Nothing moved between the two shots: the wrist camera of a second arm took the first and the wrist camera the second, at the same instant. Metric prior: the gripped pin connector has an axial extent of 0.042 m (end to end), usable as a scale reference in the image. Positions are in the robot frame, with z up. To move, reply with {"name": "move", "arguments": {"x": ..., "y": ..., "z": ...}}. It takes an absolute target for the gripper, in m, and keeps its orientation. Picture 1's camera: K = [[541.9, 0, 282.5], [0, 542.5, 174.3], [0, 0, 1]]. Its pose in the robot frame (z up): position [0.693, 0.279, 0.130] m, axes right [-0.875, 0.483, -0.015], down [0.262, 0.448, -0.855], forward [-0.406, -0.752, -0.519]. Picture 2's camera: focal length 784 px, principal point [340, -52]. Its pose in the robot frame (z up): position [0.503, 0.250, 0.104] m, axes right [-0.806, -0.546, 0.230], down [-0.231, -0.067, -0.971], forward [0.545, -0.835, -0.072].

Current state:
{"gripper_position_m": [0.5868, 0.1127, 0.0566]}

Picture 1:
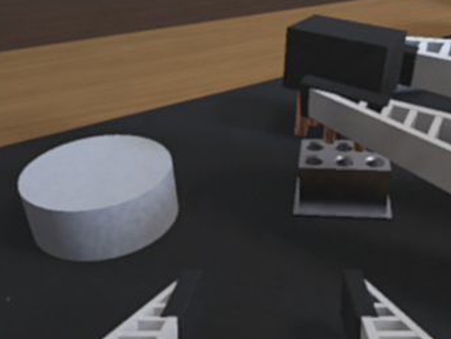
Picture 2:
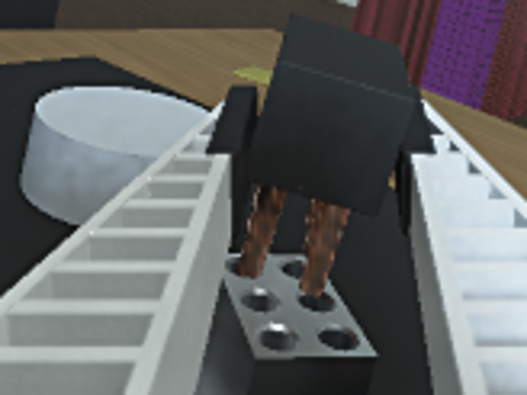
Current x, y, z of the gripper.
[0.5868, 0.1127, 0.0566]

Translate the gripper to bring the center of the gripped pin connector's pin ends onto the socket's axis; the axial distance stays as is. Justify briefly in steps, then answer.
Now at [0.5868, 0.1127, 0.0566]
Move by [-0.0044, 0.0010, 0.0000]
x: 0.5868 - 0.0044 = 0.5824
y: 0.1127 + 0.0010 = 0.1137
z: 0.0566 + 0.0000 = 0.0566
Answer: {"name": "move", "arguments": {"x": 0.5824, "y": 0.1137, "z": 0.0566}}
